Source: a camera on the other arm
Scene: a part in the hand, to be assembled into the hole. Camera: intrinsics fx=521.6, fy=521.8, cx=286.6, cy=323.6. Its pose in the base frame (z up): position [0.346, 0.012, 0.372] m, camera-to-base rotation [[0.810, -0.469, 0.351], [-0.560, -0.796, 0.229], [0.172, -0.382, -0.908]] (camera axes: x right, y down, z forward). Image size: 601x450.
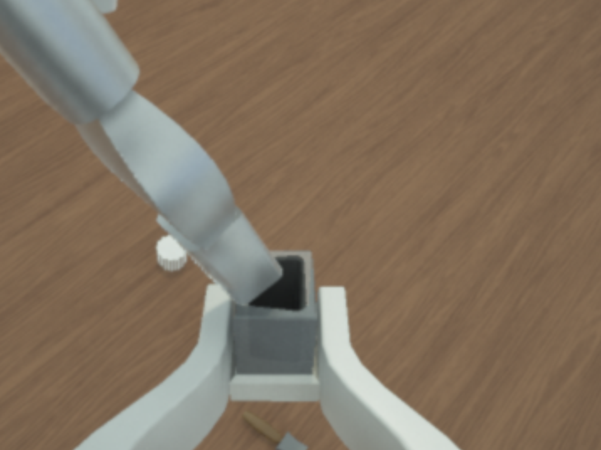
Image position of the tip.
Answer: (242, 272)

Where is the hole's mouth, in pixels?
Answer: (275, 281)

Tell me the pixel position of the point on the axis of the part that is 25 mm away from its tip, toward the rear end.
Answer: (172, 186)

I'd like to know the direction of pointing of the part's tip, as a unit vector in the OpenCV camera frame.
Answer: [0.37, 0.46, 0.81]

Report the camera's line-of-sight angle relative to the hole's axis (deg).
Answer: 51

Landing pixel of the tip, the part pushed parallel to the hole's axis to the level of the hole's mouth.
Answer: (243, 283)

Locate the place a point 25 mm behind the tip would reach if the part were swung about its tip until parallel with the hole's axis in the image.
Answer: (236, 150)

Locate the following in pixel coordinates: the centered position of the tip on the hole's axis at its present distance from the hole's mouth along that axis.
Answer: (275, 270)

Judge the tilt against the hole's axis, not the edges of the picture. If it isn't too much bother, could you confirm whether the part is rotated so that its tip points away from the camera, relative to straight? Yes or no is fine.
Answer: Yes

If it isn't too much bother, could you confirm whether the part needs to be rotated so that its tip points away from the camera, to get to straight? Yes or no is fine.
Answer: No

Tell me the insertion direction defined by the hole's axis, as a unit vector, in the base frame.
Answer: [-0.11, -0.40, -0.91]

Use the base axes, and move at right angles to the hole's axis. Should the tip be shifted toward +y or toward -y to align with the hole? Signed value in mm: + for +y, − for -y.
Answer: -3.1

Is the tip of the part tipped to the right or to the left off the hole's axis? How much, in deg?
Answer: 24° right

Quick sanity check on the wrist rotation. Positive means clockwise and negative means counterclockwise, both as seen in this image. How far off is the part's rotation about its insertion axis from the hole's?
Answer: -37°

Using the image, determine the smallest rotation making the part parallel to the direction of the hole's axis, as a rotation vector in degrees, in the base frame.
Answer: [1, 25, -11]

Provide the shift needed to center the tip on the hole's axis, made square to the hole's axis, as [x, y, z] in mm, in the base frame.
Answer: [5.5, -3.1, 0.7]
